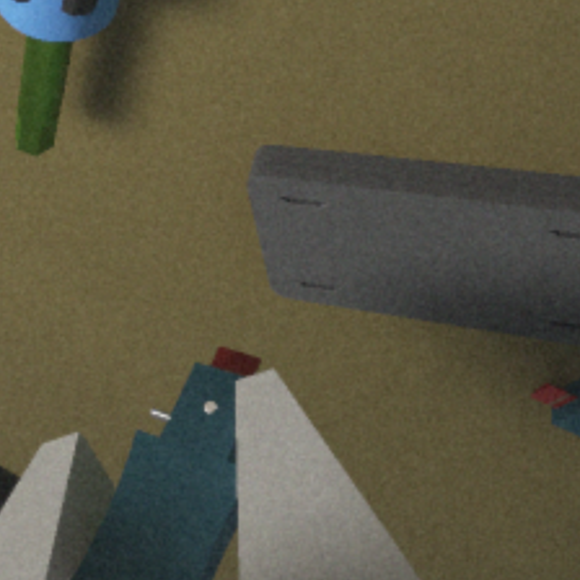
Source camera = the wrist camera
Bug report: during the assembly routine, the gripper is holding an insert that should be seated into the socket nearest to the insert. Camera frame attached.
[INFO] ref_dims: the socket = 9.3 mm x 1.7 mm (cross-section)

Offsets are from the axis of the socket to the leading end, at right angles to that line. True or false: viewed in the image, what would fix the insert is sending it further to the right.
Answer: True

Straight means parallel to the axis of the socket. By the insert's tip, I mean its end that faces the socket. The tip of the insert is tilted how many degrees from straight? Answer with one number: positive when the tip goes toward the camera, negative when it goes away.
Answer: -11°

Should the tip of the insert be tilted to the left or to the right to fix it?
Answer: The tip should be tilted to the left.

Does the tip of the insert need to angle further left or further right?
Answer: Further left

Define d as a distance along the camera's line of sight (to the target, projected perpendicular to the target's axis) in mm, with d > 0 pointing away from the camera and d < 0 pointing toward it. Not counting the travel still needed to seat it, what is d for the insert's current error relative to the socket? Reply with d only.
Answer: 6.7
